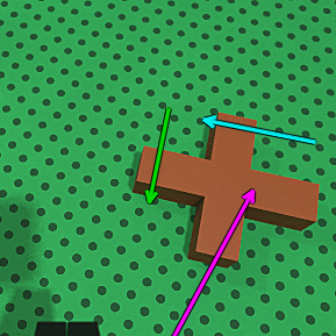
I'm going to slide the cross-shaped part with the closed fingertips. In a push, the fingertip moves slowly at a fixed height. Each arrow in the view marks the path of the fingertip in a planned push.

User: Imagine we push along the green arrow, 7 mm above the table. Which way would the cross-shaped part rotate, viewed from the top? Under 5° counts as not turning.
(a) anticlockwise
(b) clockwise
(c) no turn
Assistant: a

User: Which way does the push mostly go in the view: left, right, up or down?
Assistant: down

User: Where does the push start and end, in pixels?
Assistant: From (168, 109) to (149, 201)
